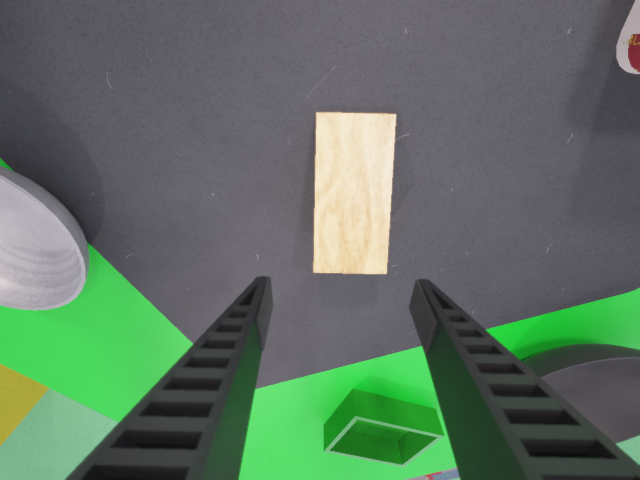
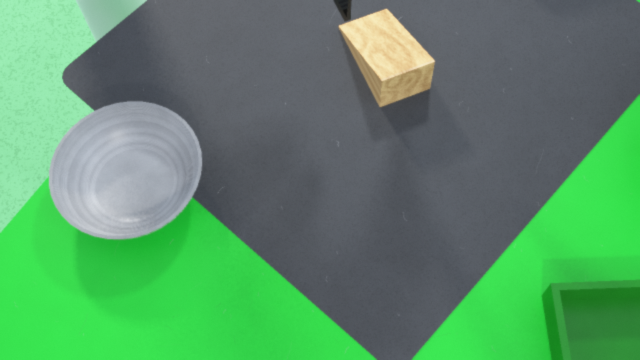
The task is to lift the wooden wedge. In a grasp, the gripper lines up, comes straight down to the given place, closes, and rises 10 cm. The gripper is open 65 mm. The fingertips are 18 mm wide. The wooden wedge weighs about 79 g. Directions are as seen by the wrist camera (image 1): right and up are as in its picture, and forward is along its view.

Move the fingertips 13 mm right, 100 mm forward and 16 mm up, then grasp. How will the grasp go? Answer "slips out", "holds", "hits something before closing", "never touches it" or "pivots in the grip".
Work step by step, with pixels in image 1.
Open fingertips: (308, 250) and (388, 251)
Their height above the table: 15 mm
Way in: clear.
The fingers overlap it by 30 mm from their tips.
Width at the pads: 52 mm
Once gripped, the pads press on it head-on.
Weight: about 79 g
Center of mass: (350, 210), 34 mm horizontally from the middle of where it's gripped
The pads can hold that.
Answer: holds
